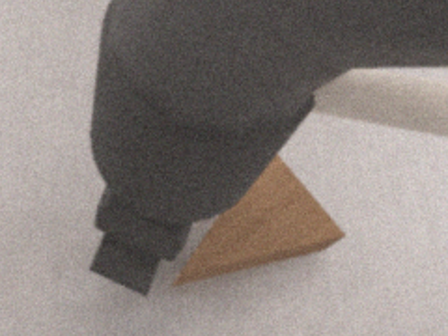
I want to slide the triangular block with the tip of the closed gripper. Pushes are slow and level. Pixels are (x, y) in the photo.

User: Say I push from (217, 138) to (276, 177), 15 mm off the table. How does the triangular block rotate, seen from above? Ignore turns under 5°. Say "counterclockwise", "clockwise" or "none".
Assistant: clockwise
